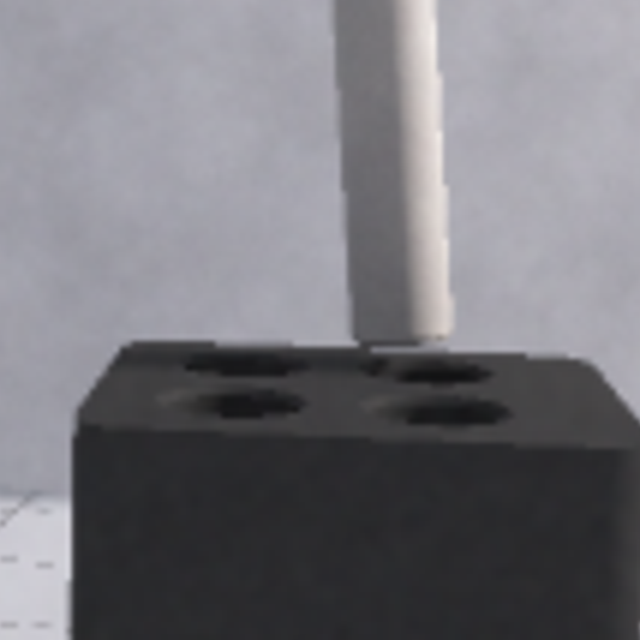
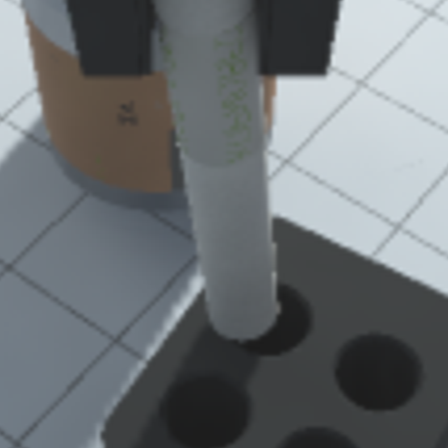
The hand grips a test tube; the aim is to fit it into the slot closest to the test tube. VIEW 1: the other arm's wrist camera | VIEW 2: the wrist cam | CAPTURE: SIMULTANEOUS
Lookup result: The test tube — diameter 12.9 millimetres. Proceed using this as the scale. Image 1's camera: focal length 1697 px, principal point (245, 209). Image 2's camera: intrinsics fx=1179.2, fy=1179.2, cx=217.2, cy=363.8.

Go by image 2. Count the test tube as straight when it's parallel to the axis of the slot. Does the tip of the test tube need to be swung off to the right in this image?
No.

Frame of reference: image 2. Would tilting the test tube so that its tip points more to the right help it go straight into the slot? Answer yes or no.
no

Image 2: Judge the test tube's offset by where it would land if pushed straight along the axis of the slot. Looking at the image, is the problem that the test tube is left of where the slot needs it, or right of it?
It's left of it.

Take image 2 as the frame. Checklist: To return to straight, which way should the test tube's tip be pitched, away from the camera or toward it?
The tip should be pitched 3.7° toward the camera.

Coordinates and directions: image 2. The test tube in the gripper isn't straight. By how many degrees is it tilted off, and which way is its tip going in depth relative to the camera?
3.7°, tip away from the camera

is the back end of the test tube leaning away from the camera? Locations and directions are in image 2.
no
